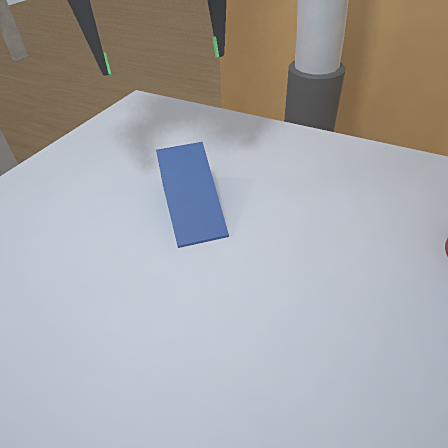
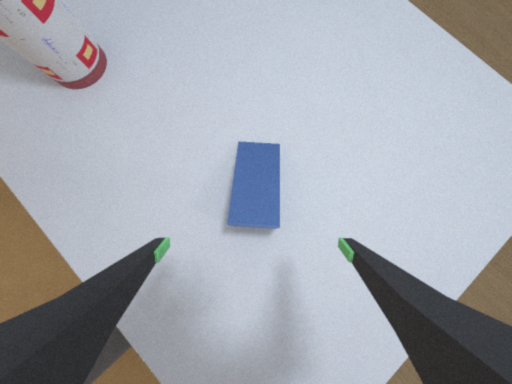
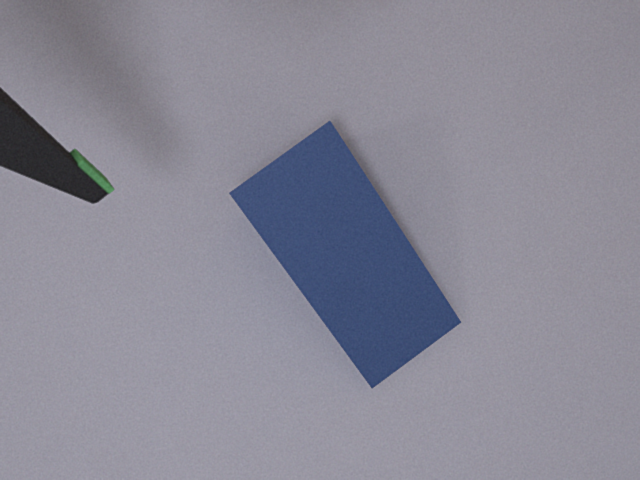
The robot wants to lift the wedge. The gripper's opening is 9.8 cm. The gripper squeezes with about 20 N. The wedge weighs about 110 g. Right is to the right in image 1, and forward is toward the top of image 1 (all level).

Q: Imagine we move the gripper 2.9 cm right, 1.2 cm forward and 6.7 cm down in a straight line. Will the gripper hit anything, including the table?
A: No.
